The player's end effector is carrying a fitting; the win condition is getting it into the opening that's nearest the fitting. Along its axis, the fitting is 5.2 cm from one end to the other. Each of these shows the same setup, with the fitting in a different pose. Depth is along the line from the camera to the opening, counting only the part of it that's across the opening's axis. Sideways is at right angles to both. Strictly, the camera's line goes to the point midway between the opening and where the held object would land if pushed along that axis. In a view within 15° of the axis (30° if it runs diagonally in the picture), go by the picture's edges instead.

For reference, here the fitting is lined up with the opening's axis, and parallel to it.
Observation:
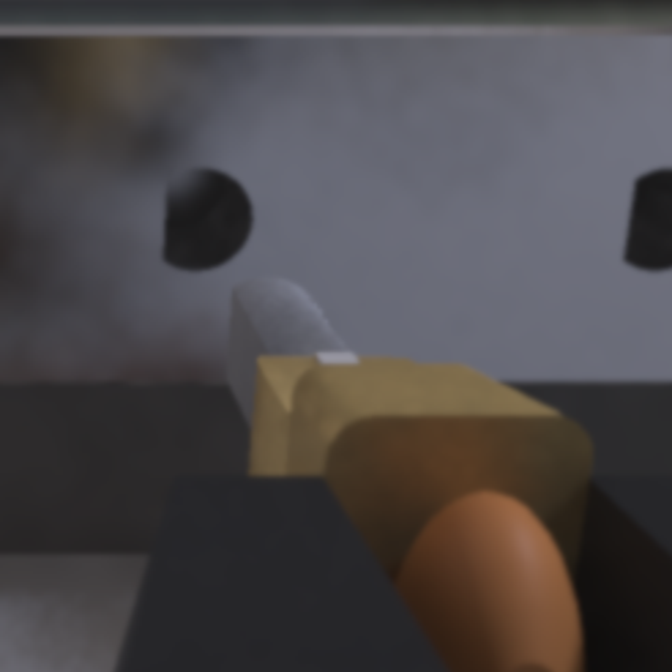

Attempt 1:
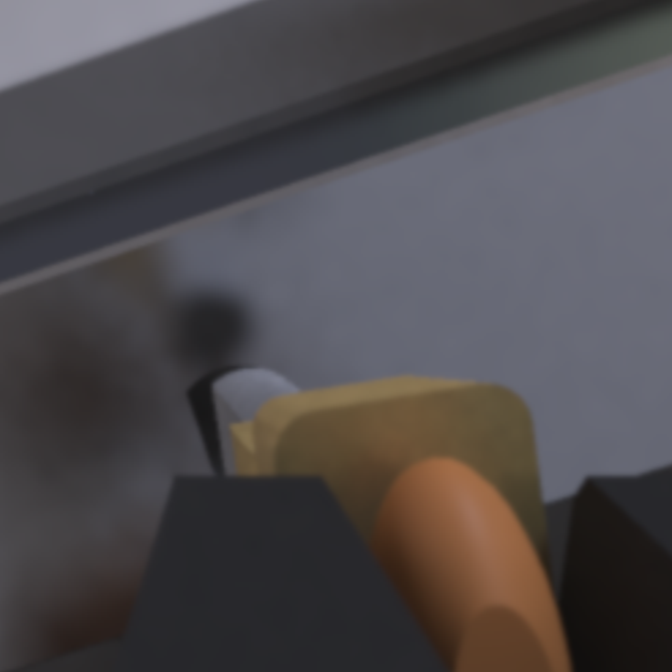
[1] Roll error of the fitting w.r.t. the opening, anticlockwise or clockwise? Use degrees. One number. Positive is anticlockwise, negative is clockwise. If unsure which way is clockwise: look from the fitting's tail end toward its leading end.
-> -11

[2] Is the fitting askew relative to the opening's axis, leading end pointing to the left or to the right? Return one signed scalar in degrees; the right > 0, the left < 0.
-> -5

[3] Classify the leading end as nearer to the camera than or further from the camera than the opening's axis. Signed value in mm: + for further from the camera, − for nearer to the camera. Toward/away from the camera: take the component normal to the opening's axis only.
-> -4.5

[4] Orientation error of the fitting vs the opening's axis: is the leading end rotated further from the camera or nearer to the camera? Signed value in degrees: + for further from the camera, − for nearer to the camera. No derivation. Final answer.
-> 10

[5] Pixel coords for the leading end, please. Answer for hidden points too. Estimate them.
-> x=251, y=424

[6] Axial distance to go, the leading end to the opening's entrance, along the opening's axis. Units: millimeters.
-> 9.7 mm

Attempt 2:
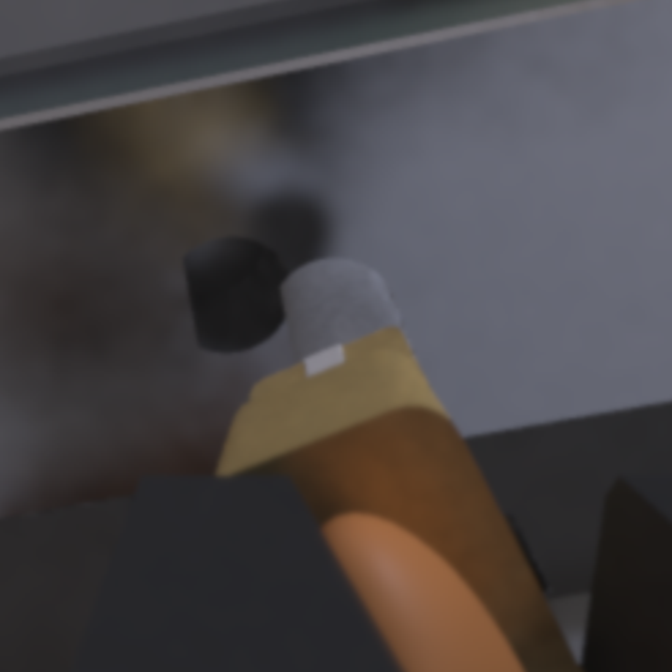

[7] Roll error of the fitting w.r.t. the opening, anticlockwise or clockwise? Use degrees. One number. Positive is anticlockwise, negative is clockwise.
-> 17

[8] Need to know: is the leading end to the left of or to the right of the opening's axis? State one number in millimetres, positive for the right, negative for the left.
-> 6.9

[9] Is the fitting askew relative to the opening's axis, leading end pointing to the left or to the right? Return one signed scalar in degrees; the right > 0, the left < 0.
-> 7

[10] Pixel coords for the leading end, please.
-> x=332, y=311

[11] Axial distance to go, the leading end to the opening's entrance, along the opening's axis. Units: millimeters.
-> 8.9 mm

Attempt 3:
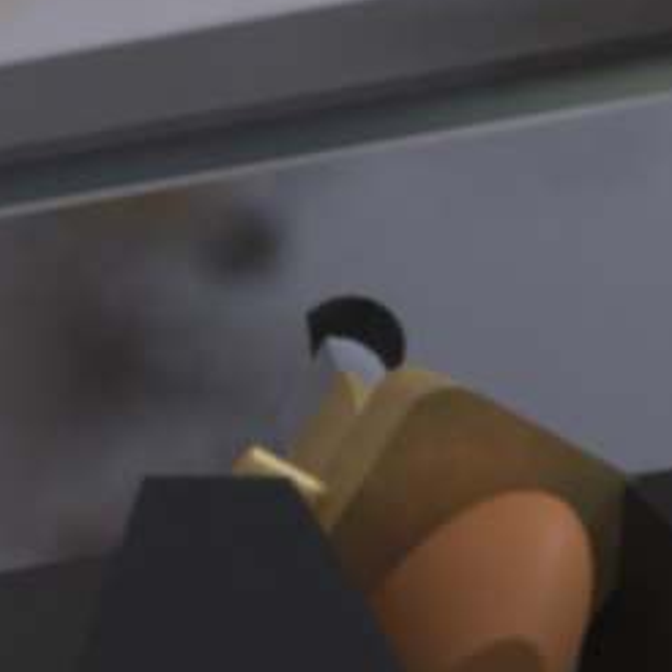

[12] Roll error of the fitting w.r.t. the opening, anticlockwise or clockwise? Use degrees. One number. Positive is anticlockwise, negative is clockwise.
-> -38

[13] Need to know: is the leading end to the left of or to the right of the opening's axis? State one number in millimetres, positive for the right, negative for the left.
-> -3.1

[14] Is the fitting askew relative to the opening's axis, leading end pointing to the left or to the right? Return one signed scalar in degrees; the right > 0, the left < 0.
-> 3

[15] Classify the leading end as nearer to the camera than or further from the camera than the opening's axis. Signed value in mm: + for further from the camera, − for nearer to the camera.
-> -6.5

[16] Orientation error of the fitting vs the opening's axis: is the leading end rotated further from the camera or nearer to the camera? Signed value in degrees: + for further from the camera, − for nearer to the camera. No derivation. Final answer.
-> 9

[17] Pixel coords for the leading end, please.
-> x=330, y=393

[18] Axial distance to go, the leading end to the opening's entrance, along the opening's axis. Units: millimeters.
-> 18.7 mm

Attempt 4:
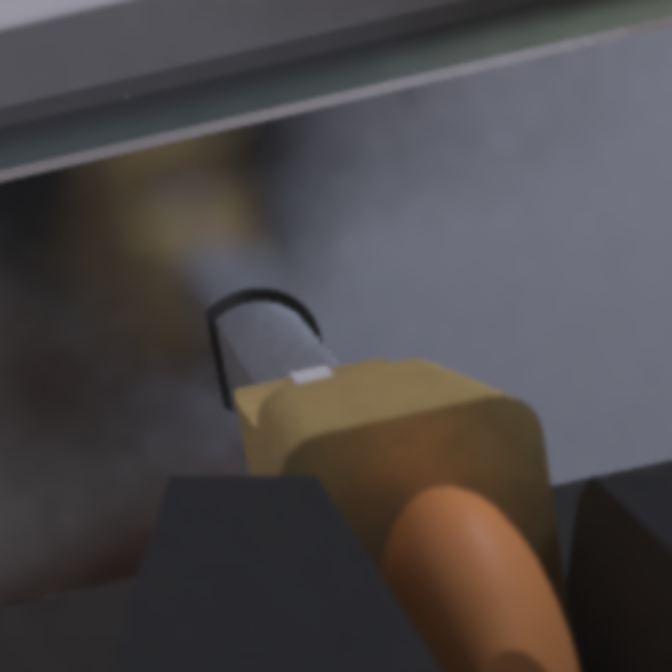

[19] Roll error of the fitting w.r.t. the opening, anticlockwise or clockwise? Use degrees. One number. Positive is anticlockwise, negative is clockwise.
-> 0

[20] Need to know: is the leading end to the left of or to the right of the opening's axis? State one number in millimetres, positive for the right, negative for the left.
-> 0.0

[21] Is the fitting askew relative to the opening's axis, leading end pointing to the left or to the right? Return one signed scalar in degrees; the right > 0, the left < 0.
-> 0

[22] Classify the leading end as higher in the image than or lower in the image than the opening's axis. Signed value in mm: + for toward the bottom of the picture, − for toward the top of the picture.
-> 0.3

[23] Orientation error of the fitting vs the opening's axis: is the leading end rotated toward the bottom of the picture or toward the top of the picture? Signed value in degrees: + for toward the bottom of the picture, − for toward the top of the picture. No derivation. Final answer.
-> 0

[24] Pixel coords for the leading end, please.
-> x=256, y=355

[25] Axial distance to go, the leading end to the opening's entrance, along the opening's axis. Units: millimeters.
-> 0.2 mm

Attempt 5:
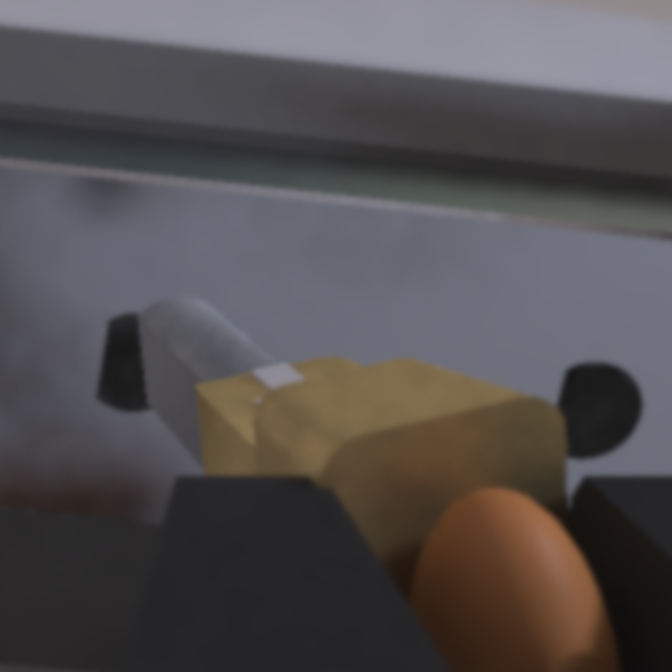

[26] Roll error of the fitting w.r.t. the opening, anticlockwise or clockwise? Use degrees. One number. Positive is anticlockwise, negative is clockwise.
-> 15

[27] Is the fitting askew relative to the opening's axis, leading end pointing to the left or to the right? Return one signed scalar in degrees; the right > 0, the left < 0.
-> -11

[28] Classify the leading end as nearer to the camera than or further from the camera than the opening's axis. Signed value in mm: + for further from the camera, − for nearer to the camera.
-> -11.7

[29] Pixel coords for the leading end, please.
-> x=173, y=350

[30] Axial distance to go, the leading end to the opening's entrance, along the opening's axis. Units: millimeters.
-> 25.1 mm

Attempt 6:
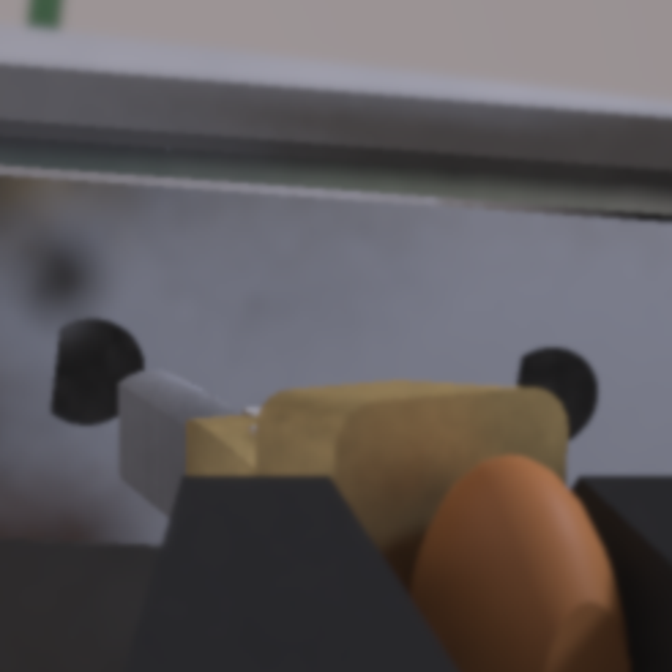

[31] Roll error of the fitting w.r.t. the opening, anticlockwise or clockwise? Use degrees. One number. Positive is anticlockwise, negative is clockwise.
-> 5

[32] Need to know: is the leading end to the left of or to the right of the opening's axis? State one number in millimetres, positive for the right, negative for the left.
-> 2.0

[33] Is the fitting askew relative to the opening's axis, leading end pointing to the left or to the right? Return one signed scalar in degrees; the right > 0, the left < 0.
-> -10

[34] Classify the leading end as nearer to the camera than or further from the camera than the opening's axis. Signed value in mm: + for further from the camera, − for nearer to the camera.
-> -2.4

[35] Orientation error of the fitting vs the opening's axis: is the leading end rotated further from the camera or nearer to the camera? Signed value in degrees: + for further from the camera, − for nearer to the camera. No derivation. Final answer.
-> 2

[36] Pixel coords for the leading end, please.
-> x=149, y=426

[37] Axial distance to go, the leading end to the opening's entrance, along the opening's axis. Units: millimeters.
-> 21.0 mm

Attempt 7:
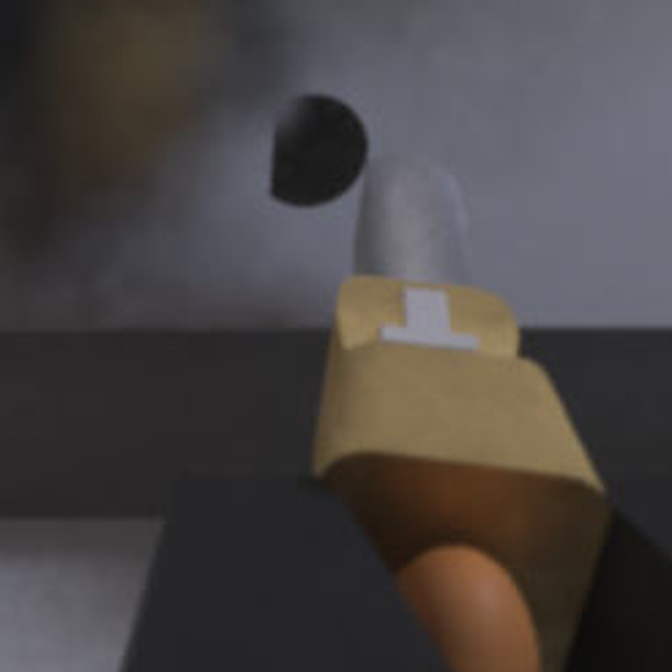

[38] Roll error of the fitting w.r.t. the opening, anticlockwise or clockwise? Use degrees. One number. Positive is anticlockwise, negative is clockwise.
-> 0

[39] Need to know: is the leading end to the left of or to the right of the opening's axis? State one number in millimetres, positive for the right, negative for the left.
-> 0.8

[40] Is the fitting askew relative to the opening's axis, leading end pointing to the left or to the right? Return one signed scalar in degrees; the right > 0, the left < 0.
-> 13

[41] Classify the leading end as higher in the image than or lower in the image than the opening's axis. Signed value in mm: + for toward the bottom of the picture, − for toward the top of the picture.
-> -2.2

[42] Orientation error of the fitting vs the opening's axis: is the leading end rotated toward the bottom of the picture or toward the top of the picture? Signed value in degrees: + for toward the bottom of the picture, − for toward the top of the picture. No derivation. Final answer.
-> -16

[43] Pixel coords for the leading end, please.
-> x=396, y=204

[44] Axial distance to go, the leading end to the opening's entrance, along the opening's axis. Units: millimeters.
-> 22.7 mm
